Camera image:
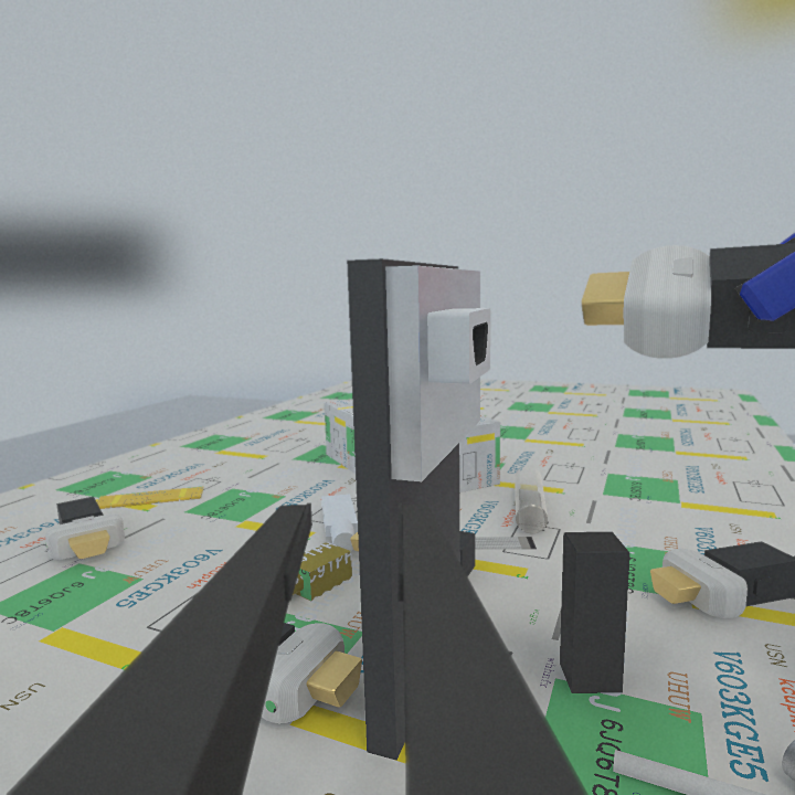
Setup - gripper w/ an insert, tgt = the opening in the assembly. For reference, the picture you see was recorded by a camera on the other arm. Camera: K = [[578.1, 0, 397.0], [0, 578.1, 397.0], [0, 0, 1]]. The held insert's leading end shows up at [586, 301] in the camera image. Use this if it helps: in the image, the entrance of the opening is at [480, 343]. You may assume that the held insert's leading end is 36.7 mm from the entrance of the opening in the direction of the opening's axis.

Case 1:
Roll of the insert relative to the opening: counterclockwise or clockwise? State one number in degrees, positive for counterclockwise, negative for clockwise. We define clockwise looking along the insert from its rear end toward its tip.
23

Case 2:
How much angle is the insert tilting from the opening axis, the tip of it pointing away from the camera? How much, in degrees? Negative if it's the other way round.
6

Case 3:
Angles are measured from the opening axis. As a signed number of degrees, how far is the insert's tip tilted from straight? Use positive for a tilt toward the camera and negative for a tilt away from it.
-6°
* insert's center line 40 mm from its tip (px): [717, 297]
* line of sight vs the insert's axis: 82°
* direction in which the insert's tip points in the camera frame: [-0.90, -0.04, 0.43]
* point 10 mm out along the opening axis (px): [507, 343]
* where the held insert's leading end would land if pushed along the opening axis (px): [482, 303]
